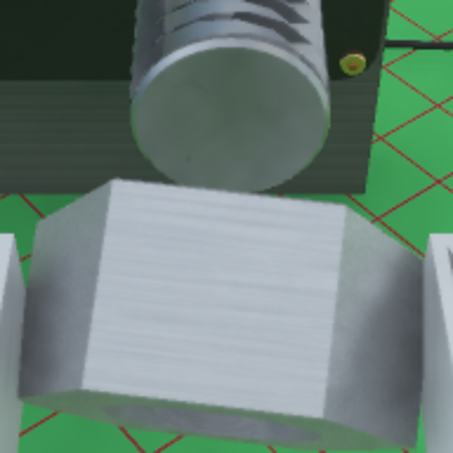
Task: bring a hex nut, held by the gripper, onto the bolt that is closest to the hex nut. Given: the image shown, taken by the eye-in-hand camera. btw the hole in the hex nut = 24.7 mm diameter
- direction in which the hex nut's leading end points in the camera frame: [0.13, -0.98, 0.17]
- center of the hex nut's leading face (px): (233, 242)
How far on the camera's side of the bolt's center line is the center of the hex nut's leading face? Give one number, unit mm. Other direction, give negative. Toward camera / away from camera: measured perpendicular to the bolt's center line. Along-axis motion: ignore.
-5.3
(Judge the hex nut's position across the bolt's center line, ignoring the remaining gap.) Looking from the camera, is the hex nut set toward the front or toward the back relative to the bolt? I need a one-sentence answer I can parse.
It is set toward the back.
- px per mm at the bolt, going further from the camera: 6.8
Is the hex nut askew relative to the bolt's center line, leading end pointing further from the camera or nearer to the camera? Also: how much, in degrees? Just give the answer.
29° nearer
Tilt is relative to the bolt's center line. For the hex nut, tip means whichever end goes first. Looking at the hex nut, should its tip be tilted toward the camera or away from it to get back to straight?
away
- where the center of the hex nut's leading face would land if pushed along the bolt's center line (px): (233, 160)
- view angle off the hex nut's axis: 75°
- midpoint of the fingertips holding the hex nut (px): (221, 281)
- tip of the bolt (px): (230, 125)
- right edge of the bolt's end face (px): (324, 124)
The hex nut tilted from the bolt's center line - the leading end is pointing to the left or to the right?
right
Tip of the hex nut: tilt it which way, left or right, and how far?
8° to the left
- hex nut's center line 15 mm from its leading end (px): (216, 375)
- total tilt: 30°
